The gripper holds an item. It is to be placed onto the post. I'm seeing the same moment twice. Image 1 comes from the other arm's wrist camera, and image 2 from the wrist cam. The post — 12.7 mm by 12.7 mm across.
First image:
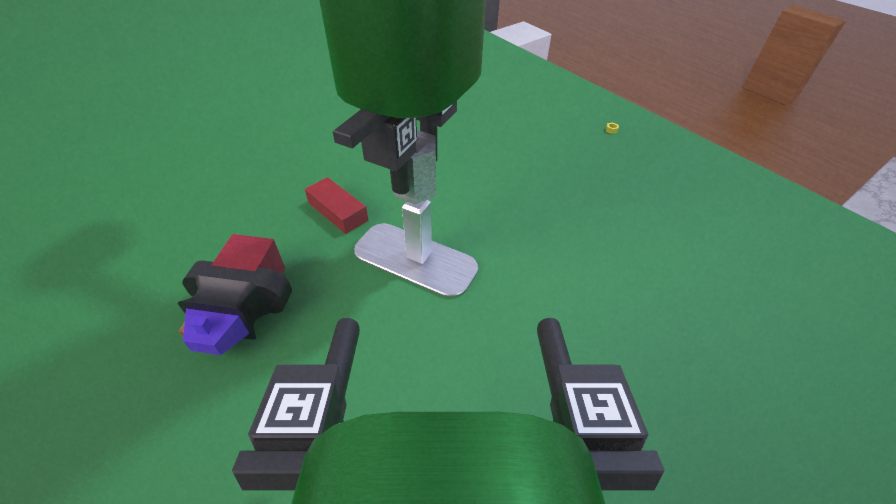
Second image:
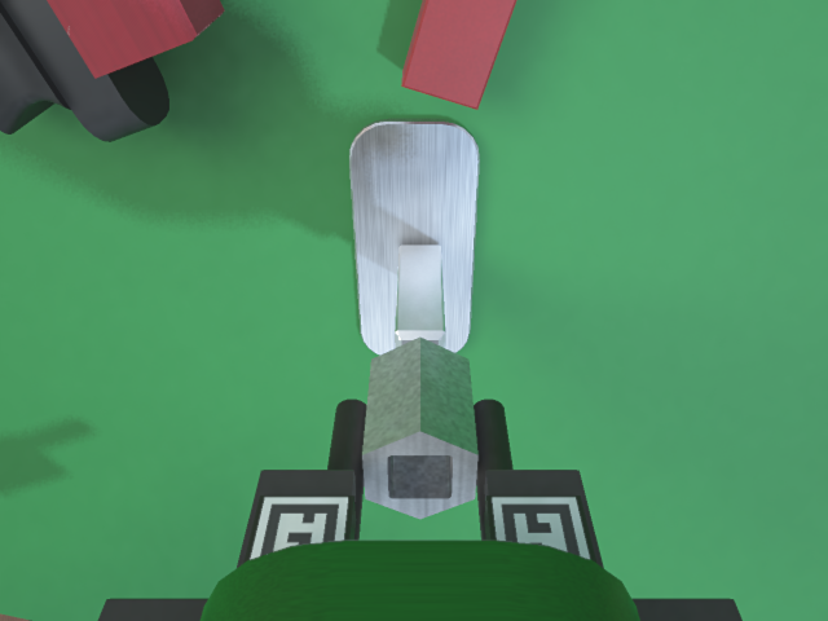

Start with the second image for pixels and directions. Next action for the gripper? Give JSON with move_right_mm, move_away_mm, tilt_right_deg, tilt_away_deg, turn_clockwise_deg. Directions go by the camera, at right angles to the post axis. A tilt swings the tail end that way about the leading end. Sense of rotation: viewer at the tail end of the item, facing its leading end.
{"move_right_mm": 0.0, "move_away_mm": 0.0, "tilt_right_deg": 0, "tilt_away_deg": 0, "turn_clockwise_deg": 0}
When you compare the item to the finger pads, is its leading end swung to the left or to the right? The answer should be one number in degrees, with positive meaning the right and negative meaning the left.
0.0
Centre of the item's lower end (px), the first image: (415, 189)
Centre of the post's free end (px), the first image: (416, 202)
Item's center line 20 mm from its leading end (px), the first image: (413, 159)
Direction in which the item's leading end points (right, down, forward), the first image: [-0.01, 0.67, 0.75]
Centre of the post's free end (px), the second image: (420, 355)
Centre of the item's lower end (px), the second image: (420, 379)
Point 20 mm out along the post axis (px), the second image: (420, 410)
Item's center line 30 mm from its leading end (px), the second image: (420, 477)
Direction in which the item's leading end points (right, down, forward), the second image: [0.00, -0.58, 0.82]
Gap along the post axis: 9 mm
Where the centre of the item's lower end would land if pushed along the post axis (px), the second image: (420, 355)
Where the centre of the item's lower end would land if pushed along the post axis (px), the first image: (416, 202)
